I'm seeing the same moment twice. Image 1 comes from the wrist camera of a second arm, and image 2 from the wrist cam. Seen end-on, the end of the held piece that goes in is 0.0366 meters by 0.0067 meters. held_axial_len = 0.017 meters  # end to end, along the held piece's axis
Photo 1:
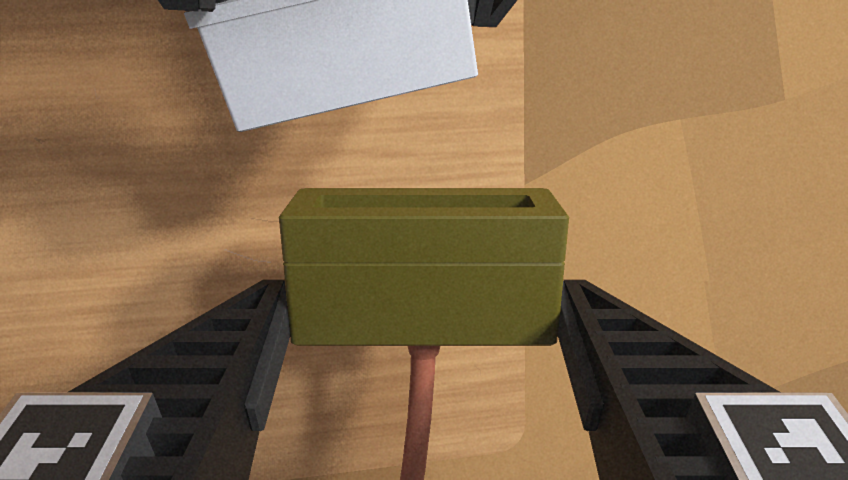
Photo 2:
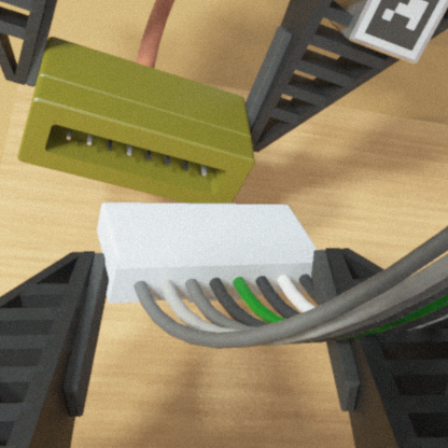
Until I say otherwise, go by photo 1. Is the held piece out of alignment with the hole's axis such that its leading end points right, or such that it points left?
Right
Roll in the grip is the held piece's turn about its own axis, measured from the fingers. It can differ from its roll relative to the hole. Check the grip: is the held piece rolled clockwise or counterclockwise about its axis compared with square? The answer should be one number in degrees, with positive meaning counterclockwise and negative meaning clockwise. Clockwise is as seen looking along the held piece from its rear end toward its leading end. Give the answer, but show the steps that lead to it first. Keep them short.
Across its leading end, its midline runs from (239, 126) to (474, 71)
Square in the fingers, that would run from (239, 135) to (464, 65)
So it's rolled about 15° clockwise
Answer: -15
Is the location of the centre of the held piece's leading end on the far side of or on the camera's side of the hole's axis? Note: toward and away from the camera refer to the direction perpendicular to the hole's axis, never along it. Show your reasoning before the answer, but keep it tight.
Photo 1: leading end at (357, 98), hole at (424, 201)
Photo 2: leading end at (197, 217), hole at (138, 161)
Let g be the gap along the axis, d the offset away from photo 1's camera, and s the offset to the right in photo 1
s ≈ -10.4 mm
In photo 1 it looks 15.5 mm out along the axis: 0.96 g + 0.3 d + 0.02 s = 15.5
In photo 2 it looks 9.8 mm out along the axis: 0.65 g + 0.74 d - 0.17 s = 9.8
Solving: g = 17.9 mm, d = -4.8 mm
Answer: Camera's side
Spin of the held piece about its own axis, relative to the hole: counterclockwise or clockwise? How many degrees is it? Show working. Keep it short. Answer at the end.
Across its leading end, its midline runs from (239, 126) to (474, 71)
Matched to the hole, that would run from (242, 121) to (476, 75)
So it's rolled about 7° counterclockwise
Answer: 7° counterclockwise
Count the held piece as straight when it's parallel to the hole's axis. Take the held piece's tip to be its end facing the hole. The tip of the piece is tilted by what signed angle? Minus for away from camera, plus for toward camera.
-10°
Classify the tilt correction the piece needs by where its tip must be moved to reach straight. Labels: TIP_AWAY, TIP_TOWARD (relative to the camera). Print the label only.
TIP_TOWARD
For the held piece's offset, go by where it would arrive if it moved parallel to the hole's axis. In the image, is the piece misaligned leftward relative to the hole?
Yes
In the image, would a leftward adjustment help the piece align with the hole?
No
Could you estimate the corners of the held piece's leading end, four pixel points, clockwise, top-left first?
(242, 119), (469, 66), (479, 77), (236, 133)
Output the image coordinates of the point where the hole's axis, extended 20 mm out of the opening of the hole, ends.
(424, 80)
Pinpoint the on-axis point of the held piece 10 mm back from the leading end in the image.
(340, 31)
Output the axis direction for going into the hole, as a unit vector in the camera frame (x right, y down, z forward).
[0.00, 0.93, 0.36]
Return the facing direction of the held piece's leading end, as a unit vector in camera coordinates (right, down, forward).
[0.19, 0.84, 0.51]
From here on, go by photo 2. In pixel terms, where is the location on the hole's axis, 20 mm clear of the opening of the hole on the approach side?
(135, 232)
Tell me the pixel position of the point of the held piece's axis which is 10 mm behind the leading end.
(213, 252)
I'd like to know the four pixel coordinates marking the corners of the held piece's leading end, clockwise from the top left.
(101, 201), (289, 204), (278, 230), (96, 232)
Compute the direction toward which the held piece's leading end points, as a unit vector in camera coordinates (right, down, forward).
[-0.31, -0.59, 0.75]
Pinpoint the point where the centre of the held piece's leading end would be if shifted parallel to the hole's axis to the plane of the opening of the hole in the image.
(193, 155)
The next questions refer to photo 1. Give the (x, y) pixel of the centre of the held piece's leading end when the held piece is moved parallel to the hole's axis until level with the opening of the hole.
(362, 210)
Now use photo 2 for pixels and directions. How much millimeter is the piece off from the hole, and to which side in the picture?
11.3 mm to the right
